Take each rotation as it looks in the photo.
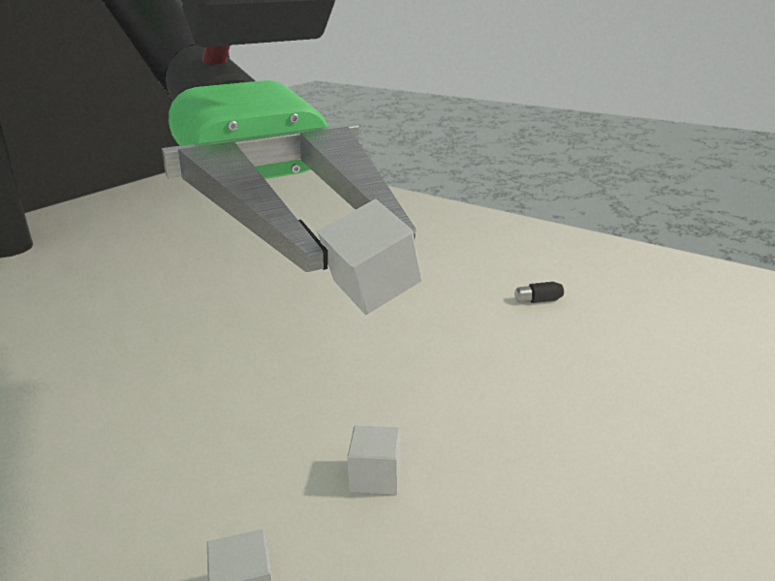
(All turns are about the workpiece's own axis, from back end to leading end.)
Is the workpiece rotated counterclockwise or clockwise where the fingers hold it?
counterclockwise
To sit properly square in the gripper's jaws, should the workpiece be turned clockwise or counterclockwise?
clockwise
